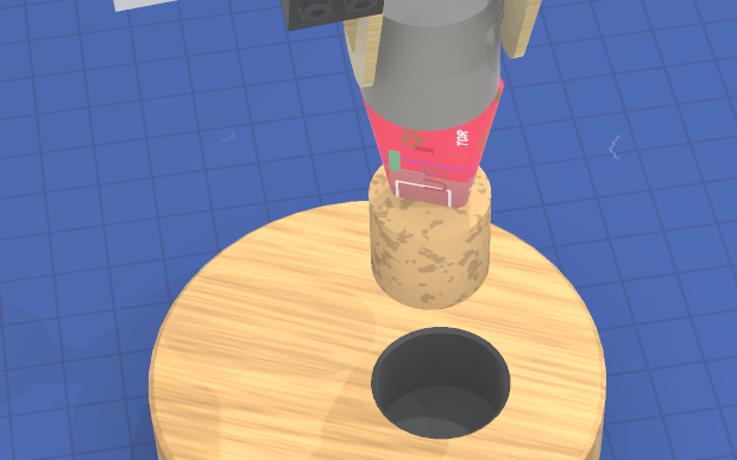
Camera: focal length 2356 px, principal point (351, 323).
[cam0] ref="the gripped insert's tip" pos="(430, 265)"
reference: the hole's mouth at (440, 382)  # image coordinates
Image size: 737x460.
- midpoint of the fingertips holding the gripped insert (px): (430, 47)

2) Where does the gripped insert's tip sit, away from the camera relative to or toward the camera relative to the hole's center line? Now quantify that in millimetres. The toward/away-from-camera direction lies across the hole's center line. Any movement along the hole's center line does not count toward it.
away, 11.3 mm

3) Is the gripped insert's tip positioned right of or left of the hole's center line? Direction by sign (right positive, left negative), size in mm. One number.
-2.2
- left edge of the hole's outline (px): (375, 382)
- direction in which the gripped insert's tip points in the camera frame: [0.03, 0.61, 0.79]
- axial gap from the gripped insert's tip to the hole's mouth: 26.9 mm
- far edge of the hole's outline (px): (440, 330)
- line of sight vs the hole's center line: 36°
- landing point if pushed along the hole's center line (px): (430, 341)
